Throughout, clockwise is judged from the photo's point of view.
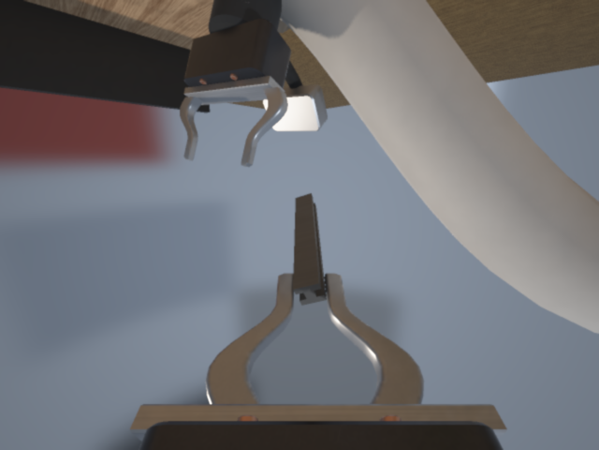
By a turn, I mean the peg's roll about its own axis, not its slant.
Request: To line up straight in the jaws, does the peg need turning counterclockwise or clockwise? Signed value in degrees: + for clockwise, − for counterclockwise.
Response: 20
